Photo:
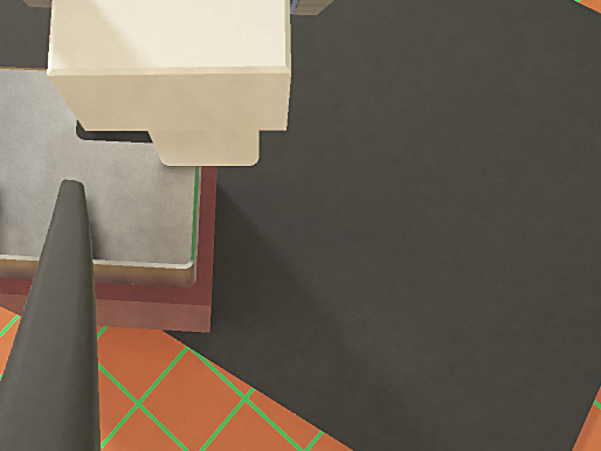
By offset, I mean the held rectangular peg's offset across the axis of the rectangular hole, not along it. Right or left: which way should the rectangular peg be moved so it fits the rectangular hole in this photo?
left
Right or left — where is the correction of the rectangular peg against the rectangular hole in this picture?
Left
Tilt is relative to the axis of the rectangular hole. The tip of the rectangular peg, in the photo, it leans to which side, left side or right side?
right
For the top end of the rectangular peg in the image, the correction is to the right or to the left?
right
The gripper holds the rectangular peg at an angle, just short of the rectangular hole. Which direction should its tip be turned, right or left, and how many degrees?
Left, 4 degrees
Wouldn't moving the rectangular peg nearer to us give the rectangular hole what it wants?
No
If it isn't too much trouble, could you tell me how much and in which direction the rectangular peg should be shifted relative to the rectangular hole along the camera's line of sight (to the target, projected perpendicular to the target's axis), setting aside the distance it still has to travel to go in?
13 mm away from the camera
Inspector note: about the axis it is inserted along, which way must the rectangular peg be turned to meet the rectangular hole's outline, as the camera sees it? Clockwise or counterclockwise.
clockwise
